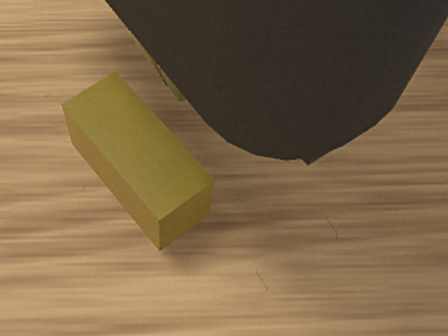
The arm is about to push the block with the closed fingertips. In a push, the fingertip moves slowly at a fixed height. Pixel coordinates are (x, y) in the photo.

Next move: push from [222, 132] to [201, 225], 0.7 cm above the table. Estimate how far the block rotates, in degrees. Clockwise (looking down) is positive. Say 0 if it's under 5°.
31
